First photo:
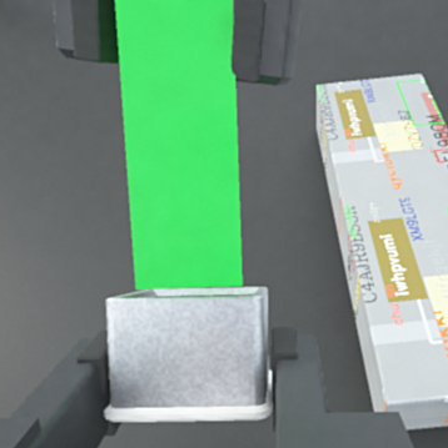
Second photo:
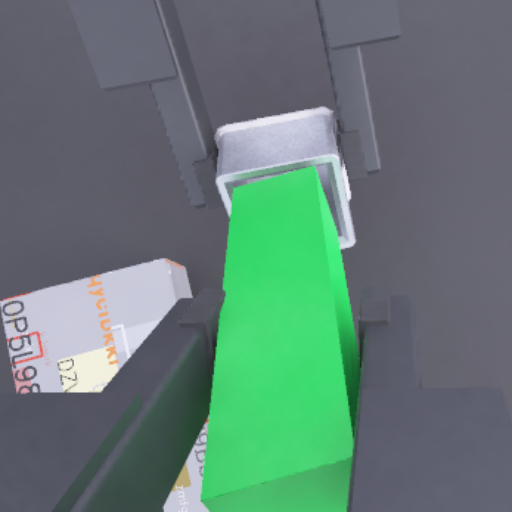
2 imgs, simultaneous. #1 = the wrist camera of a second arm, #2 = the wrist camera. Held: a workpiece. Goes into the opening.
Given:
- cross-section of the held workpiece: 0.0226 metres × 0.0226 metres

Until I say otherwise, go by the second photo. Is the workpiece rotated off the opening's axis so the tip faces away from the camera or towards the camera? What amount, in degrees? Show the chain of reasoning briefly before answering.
Tip at [287, 210]
50 mm back along its center line: [293, 335]
If it were straight, that would be at [298, 348]
The difference has a component of 12.6 px towards the camera
At about 3.12 px/mm, that's 12.6 / 3.12 = 4.0 mm
Its rear end leans asin(4.0 / 50) = 5° that way, so its tip points away from the camera
=> 5° away

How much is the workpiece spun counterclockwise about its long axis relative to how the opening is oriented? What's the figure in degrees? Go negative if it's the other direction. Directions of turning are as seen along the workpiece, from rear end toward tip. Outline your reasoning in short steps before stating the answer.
Across its tip, its midline runs from [248, 221] to [326, 199]
Matched to the opening, that would run from [247, 218] to [327, 202]
So it's rolled about 5° counterclockwise
=> 5

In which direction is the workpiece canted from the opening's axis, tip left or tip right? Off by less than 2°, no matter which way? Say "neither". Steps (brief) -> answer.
Tip at [287, 210]
50 mm back along its center line: [293, 335]
If it were straight, that would be at [298, 348]
The difference has a component of 3.1 px left
At about 4.82 px/mm, that's 3.1 / 4.82 = 0.6 mm
Its rear end leans asin(0.6 / 50) = 1° that way, so its tip points right
=> neither

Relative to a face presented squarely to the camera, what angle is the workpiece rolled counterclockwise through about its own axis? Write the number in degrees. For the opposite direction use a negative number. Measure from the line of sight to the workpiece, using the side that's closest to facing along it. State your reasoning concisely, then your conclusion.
Across its tip, its midline runs from [248, 221] to [326, 199]
Square to the camera, that would run from [246, 212] to [327, 209]
So it's rolled about 16° counterclockwise
=> 16

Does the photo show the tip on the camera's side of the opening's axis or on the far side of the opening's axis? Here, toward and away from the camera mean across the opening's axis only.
Camera's side

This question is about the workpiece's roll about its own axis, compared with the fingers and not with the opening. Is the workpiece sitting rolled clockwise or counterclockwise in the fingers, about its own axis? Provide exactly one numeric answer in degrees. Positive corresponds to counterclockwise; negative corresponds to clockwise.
11

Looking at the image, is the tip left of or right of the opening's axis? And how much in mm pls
0.8 mm left

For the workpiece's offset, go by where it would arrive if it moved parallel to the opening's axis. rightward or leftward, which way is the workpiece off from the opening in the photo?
leftward
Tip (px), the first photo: [194, 281]
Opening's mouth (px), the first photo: [196, 292]
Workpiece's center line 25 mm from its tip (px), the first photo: [188, 173]
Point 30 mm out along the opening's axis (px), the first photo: [192, 168]
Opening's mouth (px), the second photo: [290, 214]
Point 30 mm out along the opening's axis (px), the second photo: [296, 286]
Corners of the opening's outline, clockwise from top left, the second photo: [231, 186], [327, 167], [343, 239], [257, 257]
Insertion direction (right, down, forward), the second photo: [-0.19, -0.64, 0.74]
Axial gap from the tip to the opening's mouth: 2.9 mm
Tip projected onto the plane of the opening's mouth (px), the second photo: [287, 204]
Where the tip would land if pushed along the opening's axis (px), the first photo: [194, 293]
